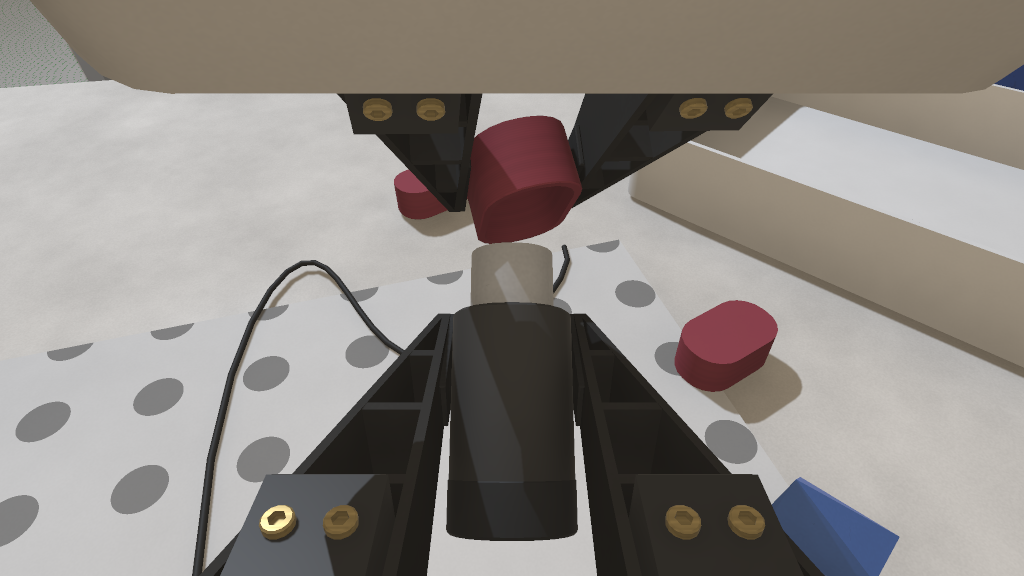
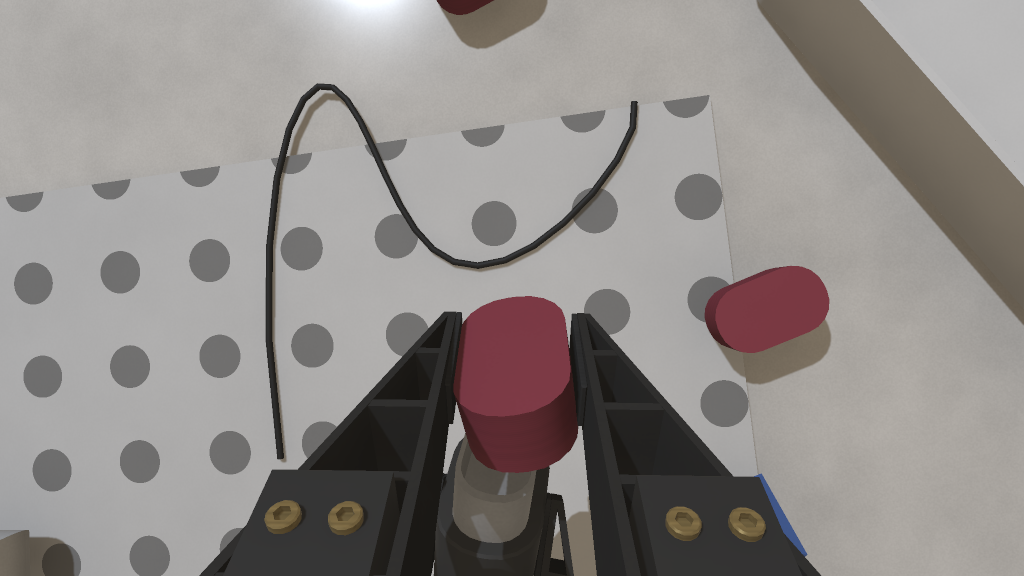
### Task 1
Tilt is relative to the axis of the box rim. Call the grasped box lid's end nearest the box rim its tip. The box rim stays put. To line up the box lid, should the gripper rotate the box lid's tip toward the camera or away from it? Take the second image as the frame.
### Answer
Rotate the tip 3° toward the camera.
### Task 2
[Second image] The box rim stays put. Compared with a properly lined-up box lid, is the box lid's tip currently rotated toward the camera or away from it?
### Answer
The tip is rotated 3° away from the camera.
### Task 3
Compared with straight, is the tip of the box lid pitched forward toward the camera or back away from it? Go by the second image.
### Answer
The tip is pitched back away from the camera.
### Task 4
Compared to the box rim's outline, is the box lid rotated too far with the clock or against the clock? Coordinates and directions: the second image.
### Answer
against
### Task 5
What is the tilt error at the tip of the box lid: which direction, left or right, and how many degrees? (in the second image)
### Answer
Right, 14°
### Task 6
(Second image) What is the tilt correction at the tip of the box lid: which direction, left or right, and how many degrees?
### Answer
Left, 14°
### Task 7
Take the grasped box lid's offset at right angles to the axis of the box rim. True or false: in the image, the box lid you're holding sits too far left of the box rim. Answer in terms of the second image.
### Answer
False
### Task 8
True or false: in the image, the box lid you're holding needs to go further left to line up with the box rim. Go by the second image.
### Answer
True
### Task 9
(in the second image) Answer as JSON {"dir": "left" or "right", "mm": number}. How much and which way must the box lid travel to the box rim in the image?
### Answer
{"dir": "left", "mm": 3.7}
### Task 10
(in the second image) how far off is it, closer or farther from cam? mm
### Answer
farther, 0.6 mm
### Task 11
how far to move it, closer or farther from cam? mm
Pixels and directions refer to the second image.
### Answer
closer, 0.6 mm
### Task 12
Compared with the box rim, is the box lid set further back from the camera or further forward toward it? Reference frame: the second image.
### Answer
Further back
